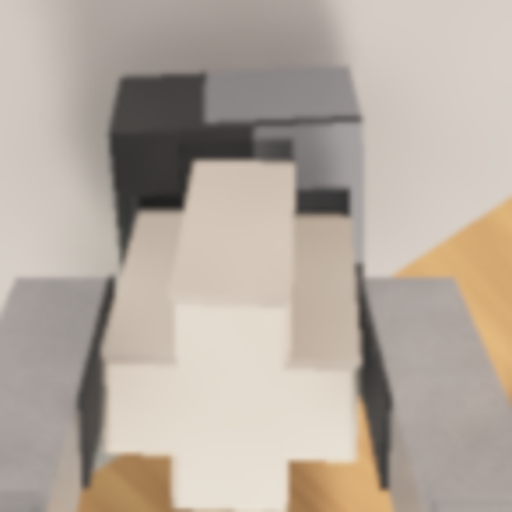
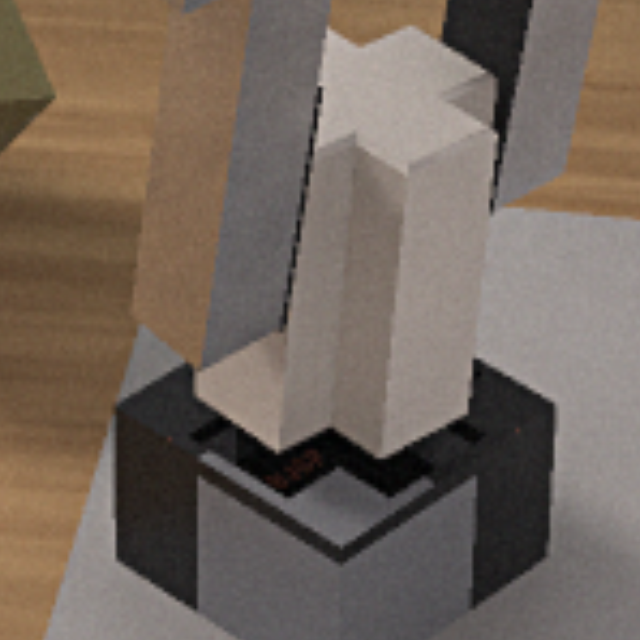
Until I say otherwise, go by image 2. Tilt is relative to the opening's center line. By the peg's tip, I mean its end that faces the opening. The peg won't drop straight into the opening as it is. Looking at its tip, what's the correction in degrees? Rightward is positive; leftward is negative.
+3°
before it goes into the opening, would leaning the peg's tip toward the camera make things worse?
yes
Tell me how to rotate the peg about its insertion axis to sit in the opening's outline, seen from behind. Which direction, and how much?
Counterclockwise, 3 degrees
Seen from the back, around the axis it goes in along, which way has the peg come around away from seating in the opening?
Clockwise
